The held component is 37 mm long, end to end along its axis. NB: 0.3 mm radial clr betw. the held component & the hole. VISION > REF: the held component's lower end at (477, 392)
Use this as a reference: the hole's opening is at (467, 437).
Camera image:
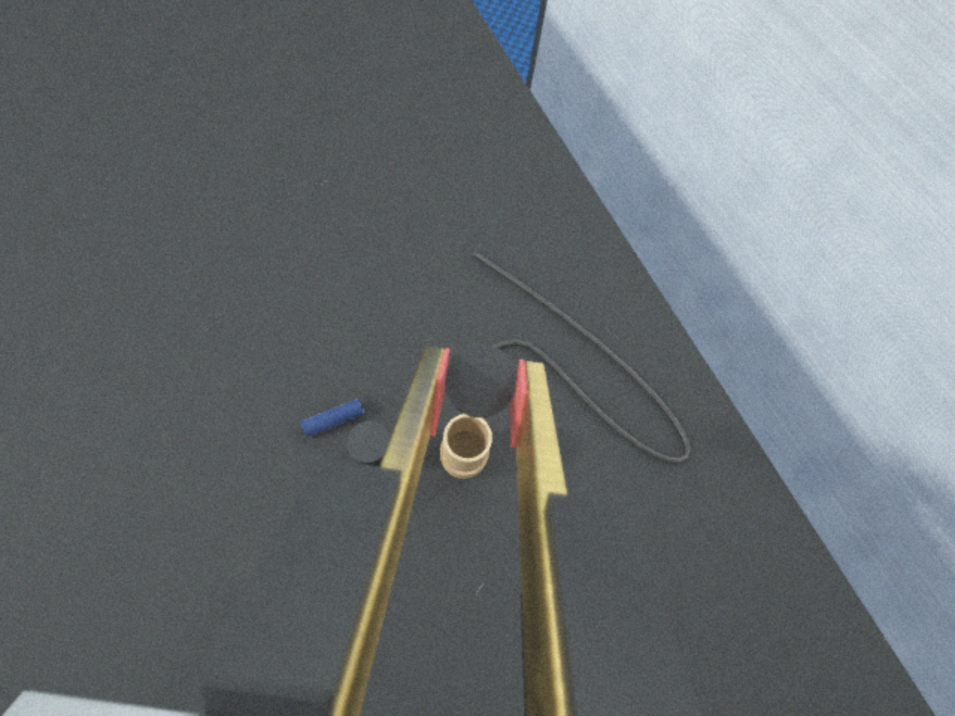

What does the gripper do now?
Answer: Swing the held component's top 2° right and 12° up in the image, pivoting on its bottom. Then guide it straight in.
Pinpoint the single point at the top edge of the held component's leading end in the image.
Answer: (478, 368)
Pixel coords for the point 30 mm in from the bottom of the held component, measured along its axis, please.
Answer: (480, 382)
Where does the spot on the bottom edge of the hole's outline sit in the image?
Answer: (467, 458)
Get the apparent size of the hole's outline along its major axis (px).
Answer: 42 px
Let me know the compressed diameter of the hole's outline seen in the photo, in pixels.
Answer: 41 px
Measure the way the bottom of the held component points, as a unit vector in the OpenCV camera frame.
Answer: [-0.03, 0.20, 0.98]
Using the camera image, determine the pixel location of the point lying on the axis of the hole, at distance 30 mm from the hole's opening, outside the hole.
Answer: (470, 424)
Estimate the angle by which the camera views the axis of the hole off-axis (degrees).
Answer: 14°
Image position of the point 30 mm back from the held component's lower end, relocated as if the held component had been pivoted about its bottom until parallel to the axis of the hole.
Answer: (483, 366)
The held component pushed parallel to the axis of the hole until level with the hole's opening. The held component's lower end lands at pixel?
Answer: (467, 437)
